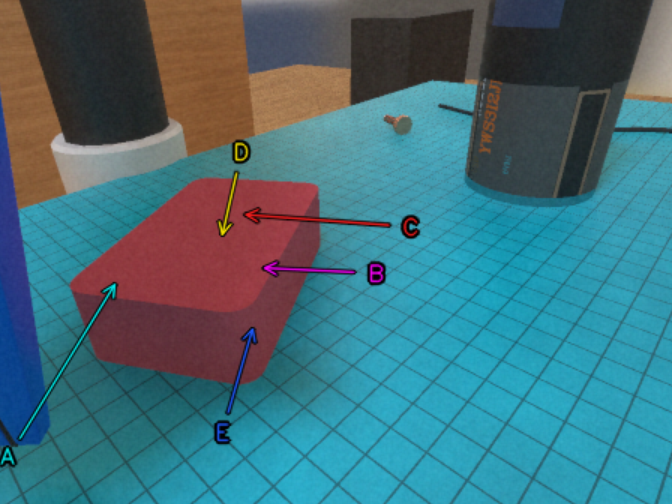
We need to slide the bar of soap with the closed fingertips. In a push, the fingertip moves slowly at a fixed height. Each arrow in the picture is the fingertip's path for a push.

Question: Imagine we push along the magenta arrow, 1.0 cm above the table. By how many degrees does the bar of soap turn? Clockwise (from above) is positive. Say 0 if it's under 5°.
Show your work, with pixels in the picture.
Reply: The push goes from (354, 272) to (264, 268).
In the picture, it goes mostly left.
The center of mass is at (220, 258). Projected to the push's height, it's at (221, 267).
The push's line passes through the center of mass.
Pushing left, through the center of mass, slides it with almost no turn.
Answer: 0
